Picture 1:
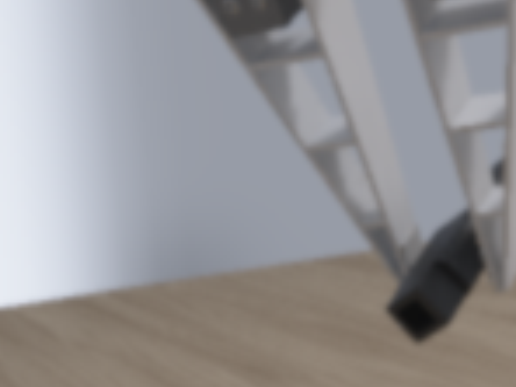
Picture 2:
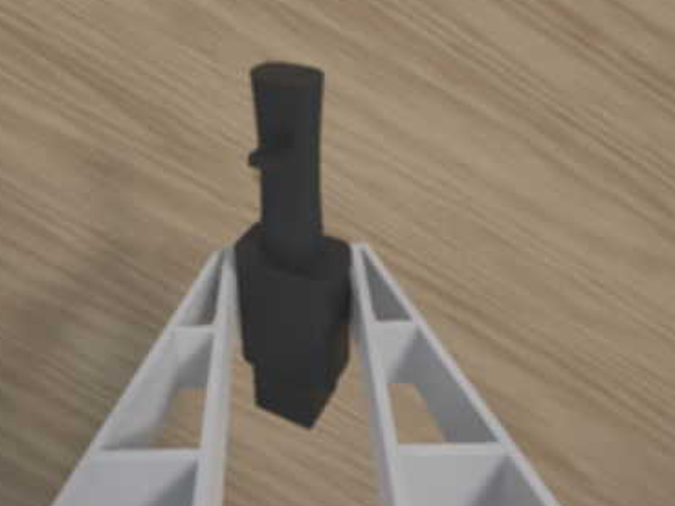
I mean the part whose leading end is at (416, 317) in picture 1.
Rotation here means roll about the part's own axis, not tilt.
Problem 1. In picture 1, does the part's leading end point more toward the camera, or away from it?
Toward
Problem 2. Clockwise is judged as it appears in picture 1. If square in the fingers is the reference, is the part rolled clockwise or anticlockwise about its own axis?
Anticlockwise
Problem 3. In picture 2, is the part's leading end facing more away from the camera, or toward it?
Away
